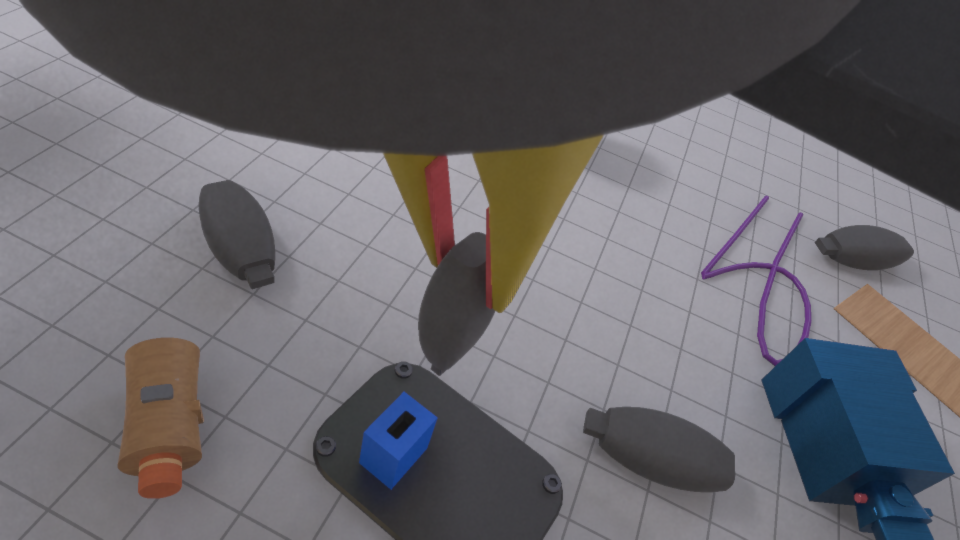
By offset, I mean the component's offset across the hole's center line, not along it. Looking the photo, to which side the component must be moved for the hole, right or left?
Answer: Left

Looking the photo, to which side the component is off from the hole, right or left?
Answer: Right

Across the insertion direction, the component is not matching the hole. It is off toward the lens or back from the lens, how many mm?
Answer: Back from the lens, 17.5 mm.

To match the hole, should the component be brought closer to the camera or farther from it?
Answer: Closer

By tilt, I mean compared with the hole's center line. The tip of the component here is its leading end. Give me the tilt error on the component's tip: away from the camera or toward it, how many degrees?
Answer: Toward the camera, 2°
